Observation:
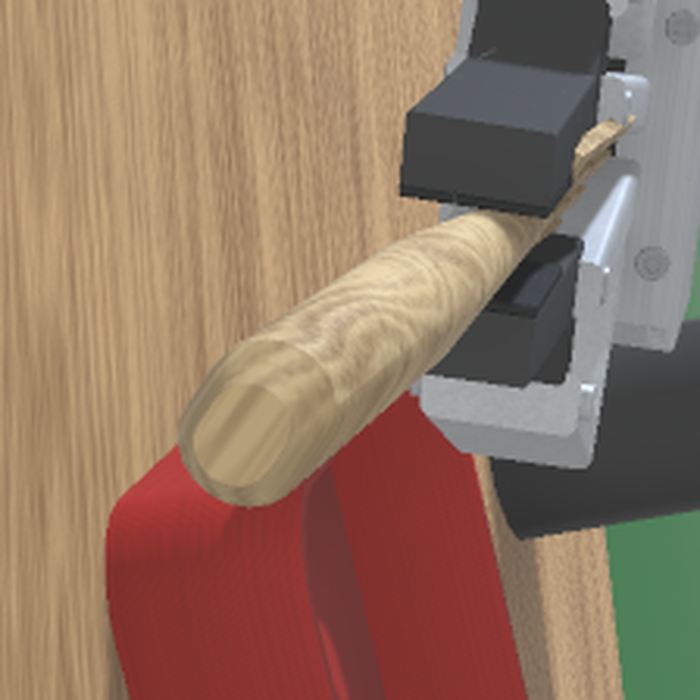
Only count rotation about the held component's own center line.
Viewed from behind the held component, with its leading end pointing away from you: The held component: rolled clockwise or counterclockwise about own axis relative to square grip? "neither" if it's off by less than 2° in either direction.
counterclockwise
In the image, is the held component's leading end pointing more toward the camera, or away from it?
toward
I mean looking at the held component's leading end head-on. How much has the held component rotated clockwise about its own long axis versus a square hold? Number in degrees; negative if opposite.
+28
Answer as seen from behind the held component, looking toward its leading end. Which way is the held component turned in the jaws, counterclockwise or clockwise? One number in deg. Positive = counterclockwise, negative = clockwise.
+28
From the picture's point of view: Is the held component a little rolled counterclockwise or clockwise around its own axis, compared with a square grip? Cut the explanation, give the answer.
clockwise
